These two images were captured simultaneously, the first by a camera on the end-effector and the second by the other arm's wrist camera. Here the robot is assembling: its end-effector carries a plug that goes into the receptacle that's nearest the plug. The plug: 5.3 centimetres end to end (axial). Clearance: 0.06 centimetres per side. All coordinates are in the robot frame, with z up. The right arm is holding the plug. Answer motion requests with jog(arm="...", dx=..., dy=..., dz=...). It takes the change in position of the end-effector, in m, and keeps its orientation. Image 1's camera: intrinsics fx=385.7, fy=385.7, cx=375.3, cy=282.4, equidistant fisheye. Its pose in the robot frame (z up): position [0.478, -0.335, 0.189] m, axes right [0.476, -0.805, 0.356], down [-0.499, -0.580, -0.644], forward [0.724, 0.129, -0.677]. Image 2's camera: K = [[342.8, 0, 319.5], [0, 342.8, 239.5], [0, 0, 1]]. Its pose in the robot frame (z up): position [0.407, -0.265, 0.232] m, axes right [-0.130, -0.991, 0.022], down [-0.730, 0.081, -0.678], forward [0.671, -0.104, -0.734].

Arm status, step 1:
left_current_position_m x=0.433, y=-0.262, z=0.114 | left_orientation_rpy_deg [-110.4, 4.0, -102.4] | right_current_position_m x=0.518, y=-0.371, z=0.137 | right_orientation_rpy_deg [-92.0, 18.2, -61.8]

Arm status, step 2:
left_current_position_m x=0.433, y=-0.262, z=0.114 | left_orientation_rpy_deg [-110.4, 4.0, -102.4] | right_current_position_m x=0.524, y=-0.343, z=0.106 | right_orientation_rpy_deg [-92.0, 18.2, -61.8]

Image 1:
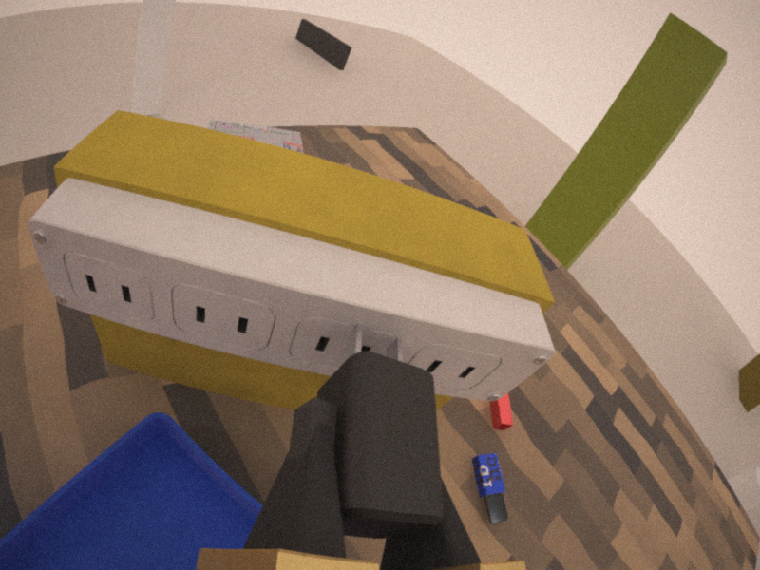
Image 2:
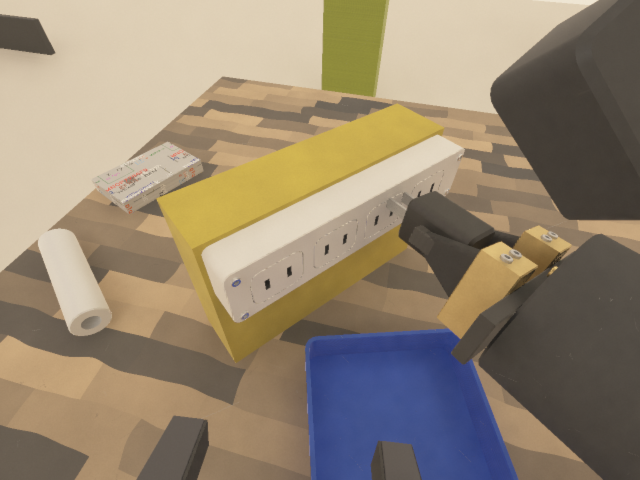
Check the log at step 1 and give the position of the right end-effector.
x=0.518, y=-0.371, z=0.137
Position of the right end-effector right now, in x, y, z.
x=0.524, y=-0.343, z=0.106
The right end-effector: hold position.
jog(arm="right", dx=0.000, dy=0.000, dz=0.000)
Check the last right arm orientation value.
[-92.0, 18.2, -61.8]
